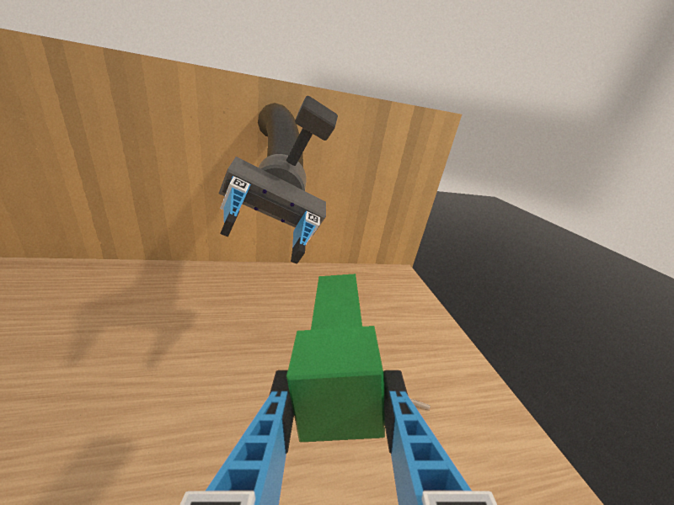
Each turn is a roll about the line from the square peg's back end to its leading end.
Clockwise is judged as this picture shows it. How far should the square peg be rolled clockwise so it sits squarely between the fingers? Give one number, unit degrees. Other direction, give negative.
5
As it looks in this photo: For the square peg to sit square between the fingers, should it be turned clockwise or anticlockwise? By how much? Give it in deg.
clockwise, 5°
